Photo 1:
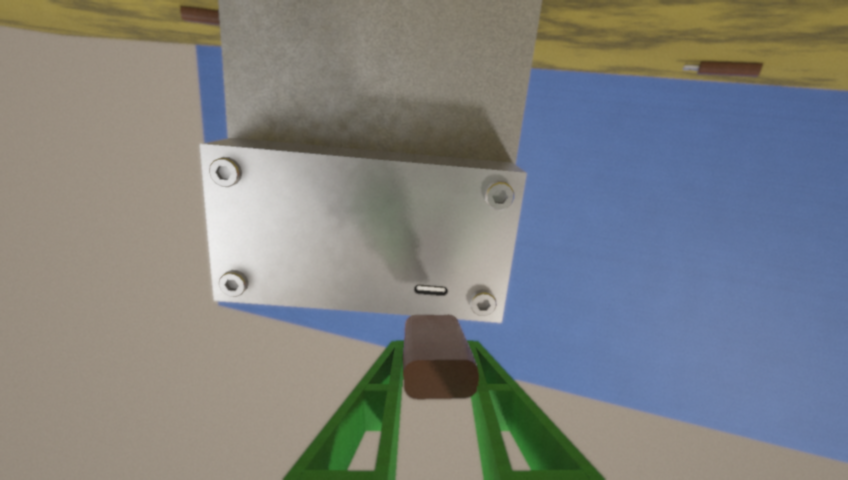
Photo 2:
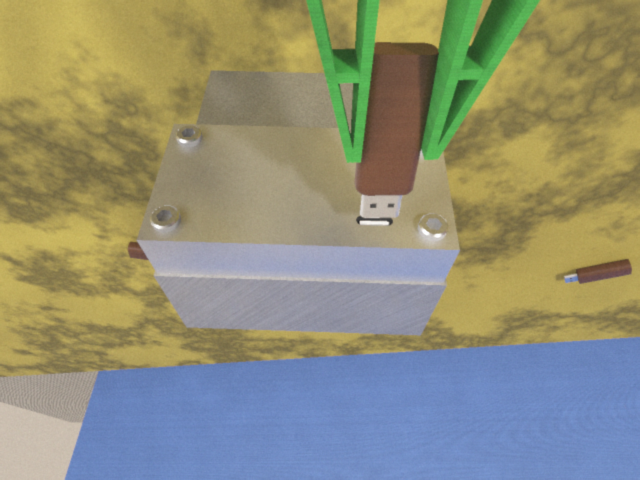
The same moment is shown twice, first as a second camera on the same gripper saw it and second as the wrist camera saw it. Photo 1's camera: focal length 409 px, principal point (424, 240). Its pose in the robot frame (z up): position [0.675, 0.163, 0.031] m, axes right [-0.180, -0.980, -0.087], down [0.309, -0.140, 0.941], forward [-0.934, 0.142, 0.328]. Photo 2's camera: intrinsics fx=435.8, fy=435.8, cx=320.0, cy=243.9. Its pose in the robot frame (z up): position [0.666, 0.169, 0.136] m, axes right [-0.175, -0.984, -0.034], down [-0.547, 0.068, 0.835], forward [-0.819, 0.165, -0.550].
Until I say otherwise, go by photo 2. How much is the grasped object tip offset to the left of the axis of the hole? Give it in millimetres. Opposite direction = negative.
-0.8

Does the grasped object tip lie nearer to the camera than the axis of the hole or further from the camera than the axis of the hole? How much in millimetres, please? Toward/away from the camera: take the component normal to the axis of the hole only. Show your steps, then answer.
Photo 2: tip at (379, 214), hole at (374, 220)
Photo 1: tip at (430, 319), hole at (431, 290)
Let g be the gap along the axis, d the offset away from photo 2's camera, and s the offset to the right in photo 2
s ≈ 0.8 mm
In photo 2 it looks 1.4 mm out along the axis: 0.6 g + 0.8 d - 0.01 s = 1.4
In photo 1 it looks 6.7 mm out along the axis: 0.44 g - 0.85 d + 0.27 s = 6.7
Solving: g = 7.4 mm, d = -3.8 mm
=> nearer, 3.8 mm

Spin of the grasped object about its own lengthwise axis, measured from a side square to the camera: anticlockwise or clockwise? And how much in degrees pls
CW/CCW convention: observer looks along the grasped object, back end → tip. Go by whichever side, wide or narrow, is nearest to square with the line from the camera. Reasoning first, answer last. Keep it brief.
Across its tip, its midline runs from (360, 215) to (398, 214)
Square to the camera, that would run from (360, 212) to (398, 217)
So it's rolled about 14° anticlockwise
=> anticlockwise, 14 degrees

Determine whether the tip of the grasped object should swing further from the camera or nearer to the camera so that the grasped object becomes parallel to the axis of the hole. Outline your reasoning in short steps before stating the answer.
Tip at (379, 214)
30 mm back along its center line: (399, 71)
If it were straight, that would be at (402, 96)
The difference has a component of 30.3 px further from the camera
At about 3.92 px/mm, that's 30.3 / 3.92 = 7.7 mm
Its back end leans asin(7.7 / 30) = 15° that way, so its tip points nearer to the camera
=> further
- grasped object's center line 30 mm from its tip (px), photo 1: (439, 370)
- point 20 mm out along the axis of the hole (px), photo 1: (432, 335)
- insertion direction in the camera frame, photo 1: [0.00, -0.33, 0.94]
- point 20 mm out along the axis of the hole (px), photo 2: (385, 158)
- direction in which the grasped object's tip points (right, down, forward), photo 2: [-0.02, 0.75, 0.66]
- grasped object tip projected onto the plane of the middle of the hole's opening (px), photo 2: (375, 234)
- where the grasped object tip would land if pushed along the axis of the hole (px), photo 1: (429, 304)

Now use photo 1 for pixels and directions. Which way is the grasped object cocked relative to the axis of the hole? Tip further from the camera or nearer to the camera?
further

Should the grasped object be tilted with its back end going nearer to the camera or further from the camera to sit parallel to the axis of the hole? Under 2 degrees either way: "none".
further
